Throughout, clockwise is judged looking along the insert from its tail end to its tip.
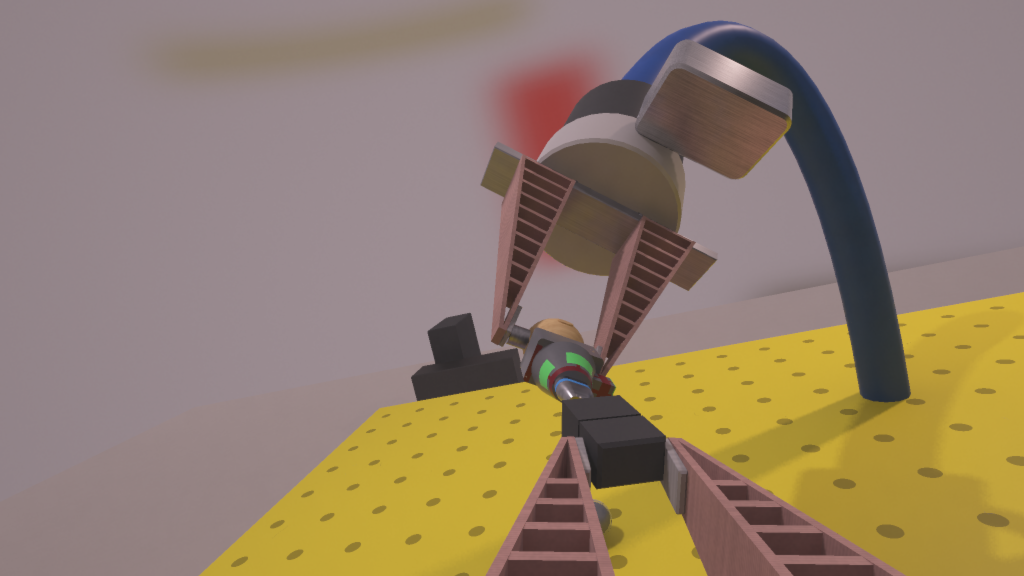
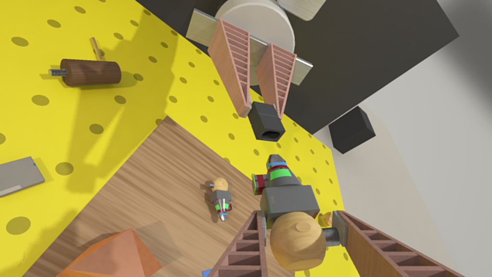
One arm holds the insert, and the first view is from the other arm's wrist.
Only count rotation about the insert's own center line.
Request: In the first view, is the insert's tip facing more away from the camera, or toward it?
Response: Toward

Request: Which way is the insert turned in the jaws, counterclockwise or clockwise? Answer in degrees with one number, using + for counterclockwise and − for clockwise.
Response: -6
